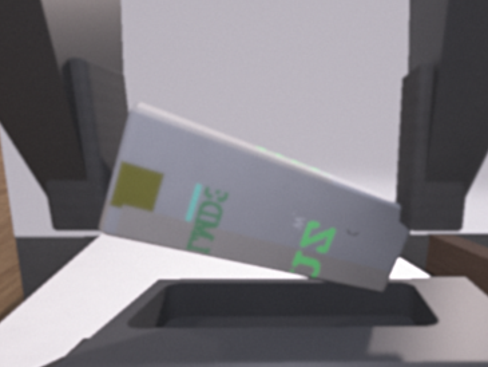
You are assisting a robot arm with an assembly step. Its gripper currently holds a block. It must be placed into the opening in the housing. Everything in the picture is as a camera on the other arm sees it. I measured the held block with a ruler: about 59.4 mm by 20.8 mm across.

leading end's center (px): (257, 251)
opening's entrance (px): (288, 301)
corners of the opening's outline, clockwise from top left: (119, 328), (168, 282), (412, 281), (444, 326)
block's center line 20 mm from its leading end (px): (288, 164)
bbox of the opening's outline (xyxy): [119, 281, 444, 328]
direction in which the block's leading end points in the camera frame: [-0.37, 0.91, 0.21]
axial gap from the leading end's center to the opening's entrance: 12.1 mm
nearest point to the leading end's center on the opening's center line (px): (287, 250)
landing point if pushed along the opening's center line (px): (259, 302)
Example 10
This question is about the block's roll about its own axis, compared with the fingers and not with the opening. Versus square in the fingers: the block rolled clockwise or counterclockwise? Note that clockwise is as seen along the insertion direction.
counterclockwise
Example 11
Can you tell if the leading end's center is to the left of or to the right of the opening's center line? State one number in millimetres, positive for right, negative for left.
-6.6
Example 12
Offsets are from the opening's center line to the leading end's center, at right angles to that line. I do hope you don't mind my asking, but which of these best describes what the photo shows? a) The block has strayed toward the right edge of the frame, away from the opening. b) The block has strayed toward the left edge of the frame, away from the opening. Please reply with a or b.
b
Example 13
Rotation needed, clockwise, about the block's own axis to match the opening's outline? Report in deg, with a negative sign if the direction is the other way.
23
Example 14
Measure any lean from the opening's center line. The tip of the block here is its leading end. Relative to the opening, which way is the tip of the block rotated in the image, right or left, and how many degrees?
Left, 21 degrees
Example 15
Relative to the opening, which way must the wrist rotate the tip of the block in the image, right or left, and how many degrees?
Right, 21 degrees
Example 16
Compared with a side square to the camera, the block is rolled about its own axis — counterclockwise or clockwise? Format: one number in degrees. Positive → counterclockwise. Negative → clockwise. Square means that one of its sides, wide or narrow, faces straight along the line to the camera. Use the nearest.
21
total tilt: 21°
